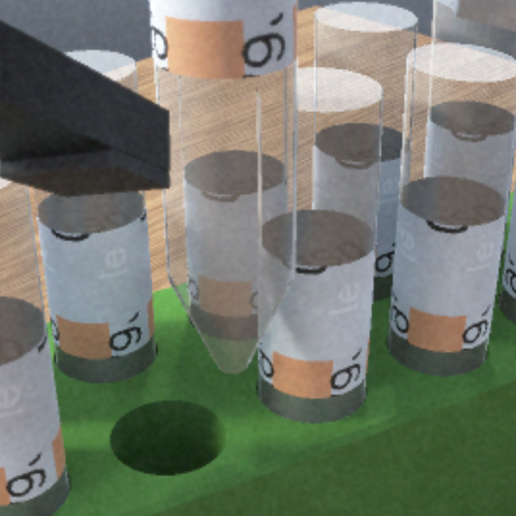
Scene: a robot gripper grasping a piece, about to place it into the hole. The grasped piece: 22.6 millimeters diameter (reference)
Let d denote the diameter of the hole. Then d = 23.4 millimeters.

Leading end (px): (232, 364)
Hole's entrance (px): (168, 436)
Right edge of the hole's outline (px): (226, 434)
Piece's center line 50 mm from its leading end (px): (227, 114)
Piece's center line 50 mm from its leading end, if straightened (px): (227, 114)
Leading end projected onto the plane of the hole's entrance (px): (233, 440)
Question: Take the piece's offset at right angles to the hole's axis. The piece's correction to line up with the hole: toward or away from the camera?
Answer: Away
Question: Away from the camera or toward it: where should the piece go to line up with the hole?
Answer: Away from it
